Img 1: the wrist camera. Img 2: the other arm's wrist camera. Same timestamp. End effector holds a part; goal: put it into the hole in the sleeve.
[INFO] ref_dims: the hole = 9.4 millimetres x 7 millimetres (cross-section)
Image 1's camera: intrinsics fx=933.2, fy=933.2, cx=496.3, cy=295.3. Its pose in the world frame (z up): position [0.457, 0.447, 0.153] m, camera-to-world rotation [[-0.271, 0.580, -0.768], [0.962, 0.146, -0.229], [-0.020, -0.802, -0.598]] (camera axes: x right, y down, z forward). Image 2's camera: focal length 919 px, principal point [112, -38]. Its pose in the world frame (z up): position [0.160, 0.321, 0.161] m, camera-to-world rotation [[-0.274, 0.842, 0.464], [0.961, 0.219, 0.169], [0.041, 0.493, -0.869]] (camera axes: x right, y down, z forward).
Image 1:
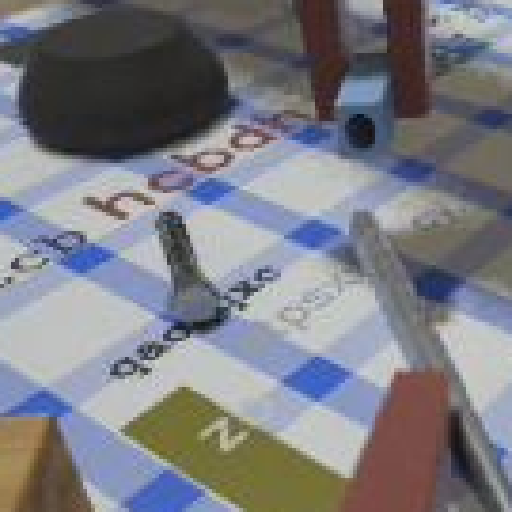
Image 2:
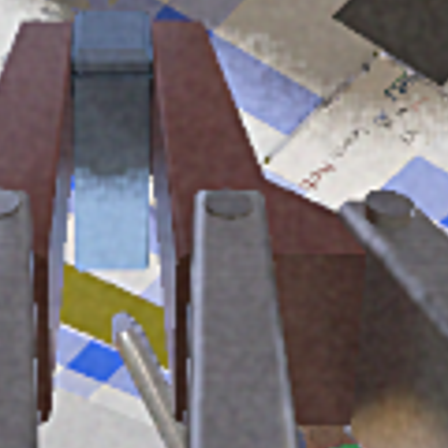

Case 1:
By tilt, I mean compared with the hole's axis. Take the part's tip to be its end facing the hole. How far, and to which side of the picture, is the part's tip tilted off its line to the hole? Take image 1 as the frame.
18° to the left
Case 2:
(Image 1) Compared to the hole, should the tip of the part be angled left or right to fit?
Right.
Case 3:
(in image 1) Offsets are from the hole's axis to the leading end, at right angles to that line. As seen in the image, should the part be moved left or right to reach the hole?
Left
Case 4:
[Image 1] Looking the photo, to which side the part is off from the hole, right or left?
Right
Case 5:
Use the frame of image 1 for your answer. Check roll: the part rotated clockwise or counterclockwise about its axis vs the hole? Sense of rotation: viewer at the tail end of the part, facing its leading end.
clockwise
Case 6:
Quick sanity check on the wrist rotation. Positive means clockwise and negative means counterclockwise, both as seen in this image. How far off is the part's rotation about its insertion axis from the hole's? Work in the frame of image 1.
22°
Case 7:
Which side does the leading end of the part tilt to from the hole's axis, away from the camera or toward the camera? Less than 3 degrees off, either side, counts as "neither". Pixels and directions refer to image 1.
away
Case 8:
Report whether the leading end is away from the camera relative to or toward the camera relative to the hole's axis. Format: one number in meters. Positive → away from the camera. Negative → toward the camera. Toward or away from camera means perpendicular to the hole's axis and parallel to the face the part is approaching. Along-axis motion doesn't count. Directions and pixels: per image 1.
0.0076
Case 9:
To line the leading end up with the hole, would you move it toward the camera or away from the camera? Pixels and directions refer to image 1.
toward
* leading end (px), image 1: [358, 219]
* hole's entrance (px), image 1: [360, 131]
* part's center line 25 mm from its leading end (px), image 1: [385, 274]
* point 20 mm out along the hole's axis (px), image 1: [349, 166]
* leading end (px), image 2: [121, 322]
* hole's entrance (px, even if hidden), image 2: [111, 239]
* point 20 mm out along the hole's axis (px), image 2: [111, 327]
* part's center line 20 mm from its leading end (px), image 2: [154, 391]
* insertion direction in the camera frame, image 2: [0.00, -0.90, -0.43]
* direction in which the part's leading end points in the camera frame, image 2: [-0.33, -0.85, -0.42]
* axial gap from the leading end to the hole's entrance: 0.0285 m
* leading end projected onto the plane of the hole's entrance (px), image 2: [122, 203]
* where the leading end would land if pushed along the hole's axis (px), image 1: [373, 165]
